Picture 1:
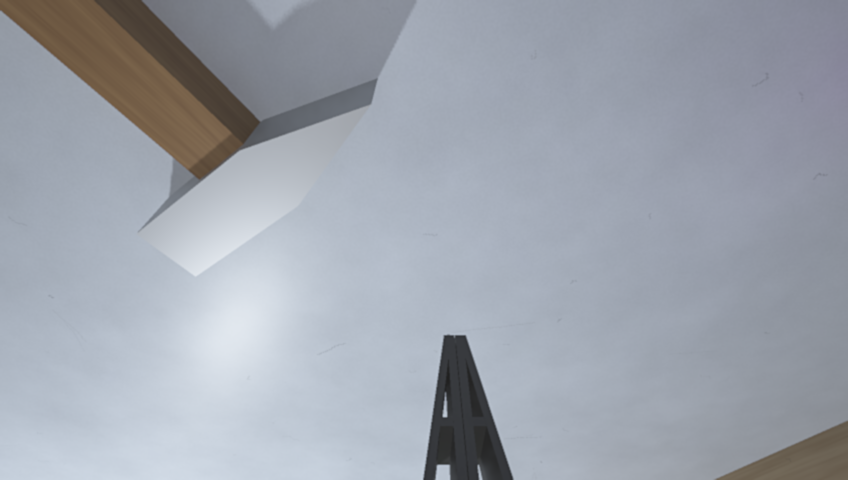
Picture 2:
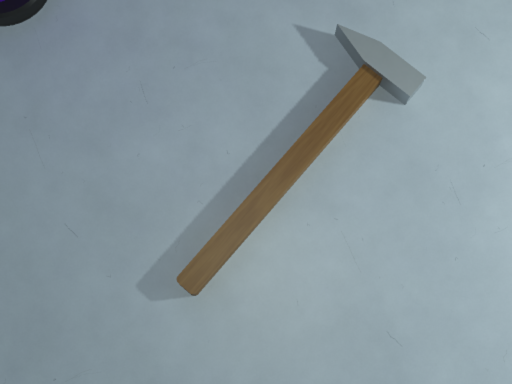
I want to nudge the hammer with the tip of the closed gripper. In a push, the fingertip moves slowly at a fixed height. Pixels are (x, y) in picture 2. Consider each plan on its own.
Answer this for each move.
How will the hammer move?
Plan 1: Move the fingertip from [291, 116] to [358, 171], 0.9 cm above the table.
It slides, and turns counterclockwise by about 40° (seen from above).
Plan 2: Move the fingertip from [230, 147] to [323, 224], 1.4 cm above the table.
It slides, and turns counterclockwise by about 25° (seen from above).
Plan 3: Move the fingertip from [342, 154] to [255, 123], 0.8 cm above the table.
It slides, and turns clockwise by about 30° (seen from above).
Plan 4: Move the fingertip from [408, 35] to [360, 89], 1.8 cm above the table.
It slides along with almost no turn.
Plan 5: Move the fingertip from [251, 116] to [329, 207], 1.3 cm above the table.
It slides, and turns counterclockwise by about 30° (seen from above).
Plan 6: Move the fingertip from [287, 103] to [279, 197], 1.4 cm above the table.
It slides, and turns counterclockwise by about 10° (seen from above).
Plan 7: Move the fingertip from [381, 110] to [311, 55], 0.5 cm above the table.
It slides, and turns clockwise by about 50° (seen from above).
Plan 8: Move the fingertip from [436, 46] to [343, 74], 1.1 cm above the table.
It slides, and turns counterclockwise by about 15° (seen from above).
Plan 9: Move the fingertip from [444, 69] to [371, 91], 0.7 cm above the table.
It slides, and turns clockwise by about 20° (seen from above).
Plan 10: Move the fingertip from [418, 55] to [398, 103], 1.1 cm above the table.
It slides, and turns clockwise by about 30° (seen from above).
